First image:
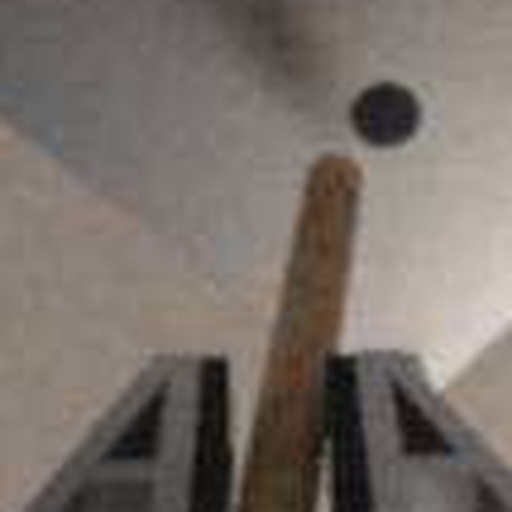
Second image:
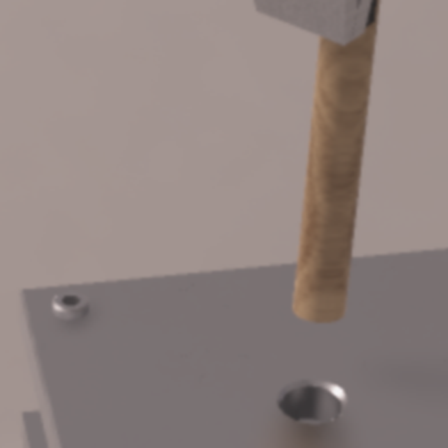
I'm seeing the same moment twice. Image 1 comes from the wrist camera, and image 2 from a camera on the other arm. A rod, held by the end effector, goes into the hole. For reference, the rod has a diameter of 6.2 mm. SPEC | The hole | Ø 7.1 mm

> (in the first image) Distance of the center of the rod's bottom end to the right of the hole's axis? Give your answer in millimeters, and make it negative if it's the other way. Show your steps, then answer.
Leading end at (334, 179), hole at (384, 116)
Gap along the axis ≈ 8.2 mm
Pushed straight in, it lands at (331, 146)
Its miss has a component of 57.1 px left
Scale that way ≈ 9.11 px/mm
Offset = 57.1 / 9.11 = 6.3 mm
Answer: -6.3
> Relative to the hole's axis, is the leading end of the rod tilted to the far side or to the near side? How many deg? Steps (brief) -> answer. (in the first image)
Leading end at (334, 179)
50 mm back along its center line: (279, 491)
If it were straight, that would be at (360, 467)
The difference has a component of 18.1 px to the far side
At about 10.2 px/mm, that's 18.1 / 10.2 = 1.8 mm
Its tail end leans asin(1.8 / 50) = 2° that way, so its leading end points to the near side
Answer: near side, 2 deg
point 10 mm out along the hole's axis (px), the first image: (391, 155)
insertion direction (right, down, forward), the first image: [-0.06, -0.38, 0.92]
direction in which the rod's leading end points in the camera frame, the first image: [0.07, -0.43, 0.90]
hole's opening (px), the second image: (312, 401)
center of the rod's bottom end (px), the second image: (319, 310)
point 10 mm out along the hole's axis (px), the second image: (318, 332)
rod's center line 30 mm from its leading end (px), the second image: (344, 71)
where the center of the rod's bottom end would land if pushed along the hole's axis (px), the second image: (314, 365)
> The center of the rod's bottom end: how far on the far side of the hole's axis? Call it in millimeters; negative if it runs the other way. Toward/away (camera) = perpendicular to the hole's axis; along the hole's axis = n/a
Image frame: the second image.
6.9
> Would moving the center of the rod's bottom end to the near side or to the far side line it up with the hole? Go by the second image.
near side
